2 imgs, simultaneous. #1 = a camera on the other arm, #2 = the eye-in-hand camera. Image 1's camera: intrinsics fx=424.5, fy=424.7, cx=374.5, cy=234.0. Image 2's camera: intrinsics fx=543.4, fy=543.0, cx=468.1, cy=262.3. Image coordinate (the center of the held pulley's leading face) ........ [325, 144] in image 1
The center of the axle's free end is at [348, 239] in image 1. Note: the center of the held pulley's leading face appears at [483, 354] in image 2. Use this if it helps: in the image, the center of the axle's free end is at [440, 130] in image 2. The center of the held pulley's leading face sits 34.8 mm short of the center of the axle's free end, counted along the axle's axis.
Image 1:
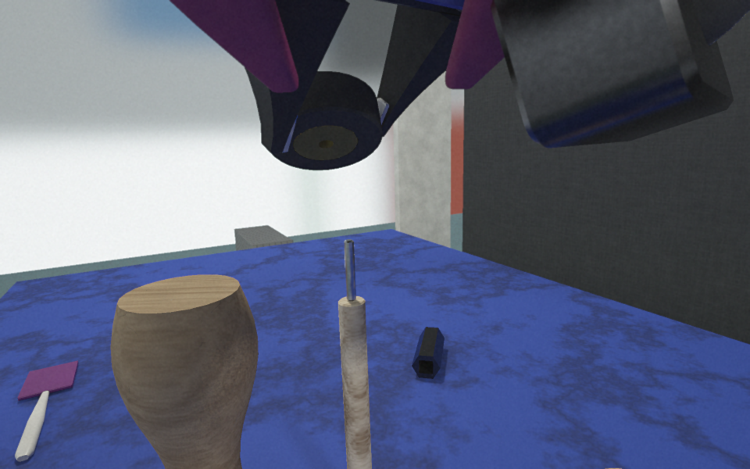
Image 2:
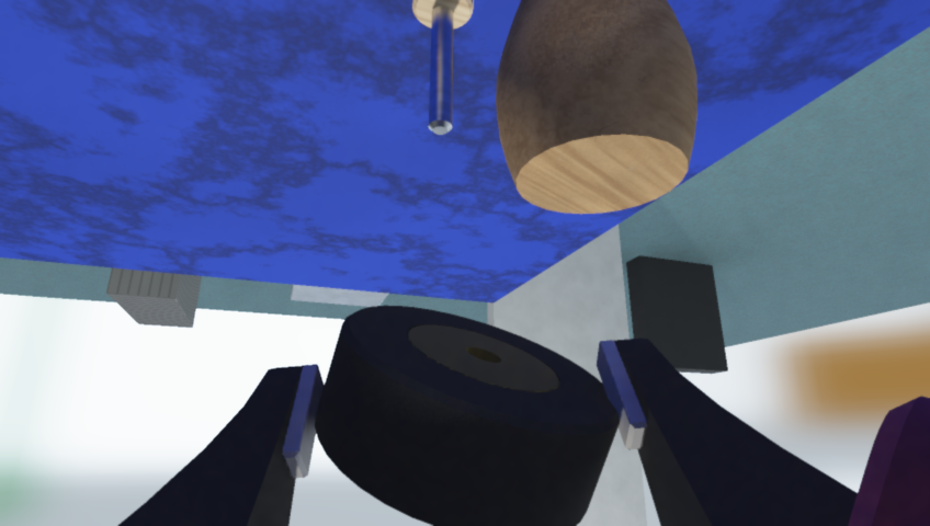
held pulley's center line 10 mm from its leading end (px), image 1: [323, 119]
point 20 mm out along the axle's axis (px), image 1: [346, 185]
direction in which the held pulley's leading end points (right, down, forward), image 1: [0.14, 0.94, -0.32]
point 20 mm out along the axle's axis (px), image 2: [437, 250]
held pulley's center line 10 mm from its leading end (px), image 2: [462, 419]
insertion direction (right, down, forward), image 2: [0.00, -0.95, 0.32]
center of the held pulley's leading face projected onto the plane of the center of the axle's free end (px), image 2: [481, 138]
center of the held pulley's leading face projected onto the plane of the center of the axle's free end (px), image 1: [331, 242]
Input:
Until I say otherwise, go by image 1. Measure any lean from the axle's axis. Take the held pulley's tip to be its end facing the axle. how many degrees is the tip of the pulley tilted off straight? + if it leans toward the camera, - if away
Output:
+31.2°
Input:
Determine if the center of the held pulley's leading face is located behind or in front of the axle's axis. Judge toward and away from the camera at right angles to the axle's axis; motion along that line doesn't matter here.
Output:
in front
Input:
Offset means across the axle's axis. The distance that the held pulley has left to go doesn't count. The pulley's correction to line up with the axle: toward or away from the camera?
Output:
Away
